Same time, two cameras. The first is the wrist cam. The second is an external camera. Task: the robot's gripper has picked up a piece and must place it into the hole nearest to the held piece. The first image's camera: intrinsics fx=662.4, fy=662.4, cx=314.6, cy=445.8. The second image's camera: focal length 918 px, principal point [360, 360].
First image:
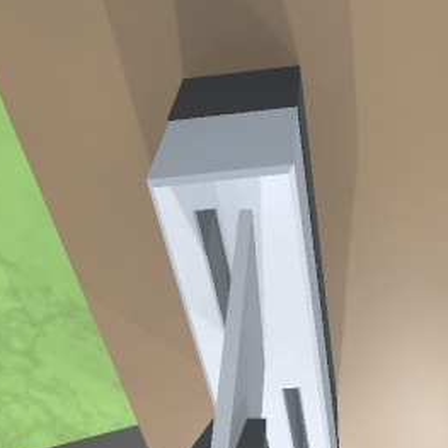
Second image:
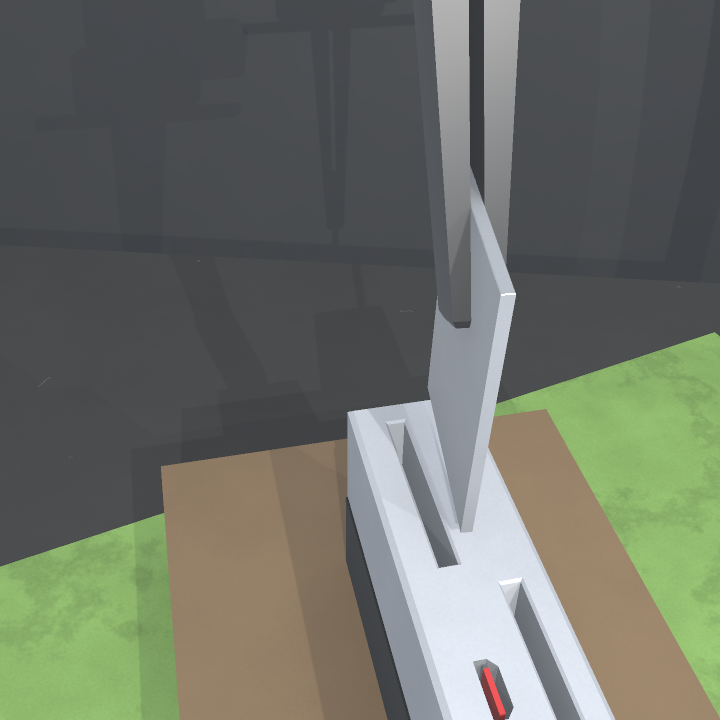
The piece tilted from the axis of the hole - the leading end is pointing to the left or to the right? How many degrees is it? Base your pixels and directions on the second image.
1.4° left

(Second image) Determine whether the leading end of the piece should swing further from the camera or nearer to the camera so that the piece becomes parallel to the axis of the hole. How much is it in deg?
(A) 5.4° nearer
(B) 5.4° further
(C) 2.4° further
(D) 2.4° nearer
A

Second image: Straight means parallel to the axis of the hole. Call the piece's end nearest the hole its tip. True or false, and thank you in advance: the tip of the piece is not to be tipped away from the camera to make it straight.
True

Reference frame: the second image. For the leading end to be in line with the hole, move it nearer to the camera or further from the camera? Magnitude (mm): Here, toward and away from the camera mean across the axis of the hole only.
7 mm nearer

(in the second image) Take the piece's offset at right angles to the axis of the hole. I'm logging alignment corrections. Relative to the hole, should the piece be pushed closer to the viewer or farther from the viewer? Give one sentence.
It should be pushed closer to the viewer.

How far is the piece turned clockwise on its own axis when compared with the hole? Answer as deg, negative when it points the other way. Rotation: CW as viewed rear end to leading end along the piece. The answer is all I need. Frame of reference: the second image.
6.1

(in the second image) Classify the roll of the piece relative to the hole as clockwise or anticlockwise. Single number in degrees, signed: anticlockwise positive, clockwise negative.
-6.1
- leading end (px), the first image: [253, 294]
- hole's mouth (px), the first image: [226, 300]
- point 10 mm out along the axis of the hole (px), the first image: [222, 321]
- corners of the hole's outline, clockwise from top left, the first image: [195, 212], [214, 210], [251, 372], [235, 373]
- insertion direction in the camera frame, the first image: [0.00, -0.73, 0.69]
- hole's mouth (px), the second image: [420, 487]
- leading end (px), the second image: [448, 454]
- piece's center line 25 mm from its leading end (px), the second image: [457, 390]
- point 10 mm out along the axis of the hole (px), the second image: [422, 460]
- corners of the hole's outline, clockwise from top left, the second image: [387, 423], [404, 420], [458, 562], [438, 565]
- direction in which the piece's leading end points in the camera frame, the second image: [-0.02, 0.71, 0.70]
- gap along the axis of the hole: 6 mm
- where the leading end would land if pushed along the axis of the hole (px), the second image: [446, 469]
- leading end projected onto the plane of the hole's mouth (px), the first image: [254, 282]

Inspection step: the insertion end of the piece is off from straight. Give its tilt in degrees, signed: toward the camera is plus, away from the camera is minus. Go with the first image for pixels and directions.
5.4°

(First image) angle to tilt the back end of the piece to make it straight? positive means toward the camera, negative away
+5.4°
